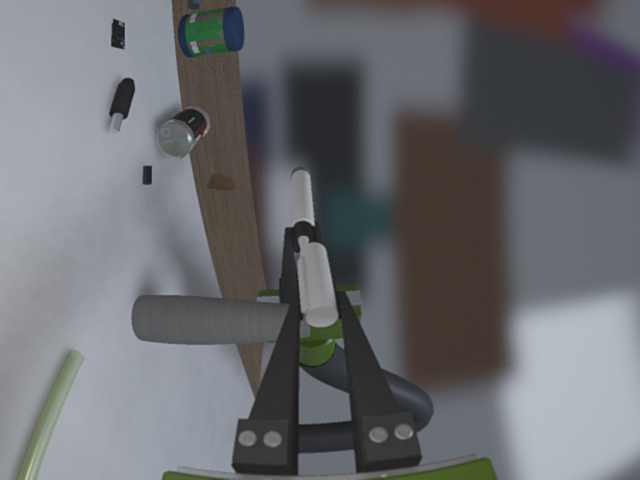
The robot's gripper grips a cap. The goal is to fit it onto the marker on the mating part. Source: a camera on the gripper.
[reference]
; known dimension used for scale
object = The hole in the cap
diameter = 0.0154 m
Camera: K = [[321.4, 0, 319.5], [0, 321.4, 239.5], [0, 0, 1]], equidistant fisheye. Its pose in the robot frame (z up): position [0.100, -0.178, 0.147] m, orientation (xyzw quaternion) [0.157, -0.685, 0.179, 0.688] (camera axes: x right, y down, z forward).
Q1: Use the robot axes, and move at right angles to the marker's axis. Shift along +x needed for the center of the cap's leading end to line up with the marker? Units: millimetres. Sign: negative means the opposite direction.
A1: +3.4

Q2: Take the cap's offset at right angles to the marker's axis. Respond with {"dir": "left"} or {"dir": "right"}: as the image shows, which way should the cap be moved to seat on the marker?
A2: {"dir": "left"}

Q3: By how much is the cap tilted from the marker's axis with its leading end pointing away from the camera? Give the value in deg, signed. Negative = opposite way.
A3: 0

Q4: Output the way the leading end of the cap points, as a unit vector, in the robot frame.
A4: [-0.44, -0.90, -0.08]

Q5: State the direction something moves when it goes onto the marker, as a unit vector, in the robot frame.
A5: [-0.43, -0.90, -0.04]

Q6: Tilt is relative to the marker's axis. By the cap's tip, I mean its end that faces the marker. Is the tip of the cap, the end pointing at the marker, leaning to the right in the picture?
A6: No

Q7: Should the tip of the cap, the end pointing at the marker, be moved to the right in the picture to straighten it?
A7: Yes

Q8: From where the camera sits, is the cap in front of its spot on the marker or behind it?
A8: behind

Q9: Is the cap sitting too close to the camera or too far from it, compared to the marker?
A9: Too far
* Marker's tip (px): (303, 248)
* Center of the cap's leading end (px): (312, 252)
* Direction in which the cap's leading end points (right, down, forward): [-0.10, -0.59, 0.80]
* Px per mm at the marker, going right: 1.5
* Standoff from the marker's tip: 0.9 mm
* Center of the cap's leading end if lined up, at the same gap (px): (303, 248)
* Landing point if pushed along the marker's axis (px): (312, 251)
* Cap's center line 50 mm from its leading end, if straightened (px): (317, 311)
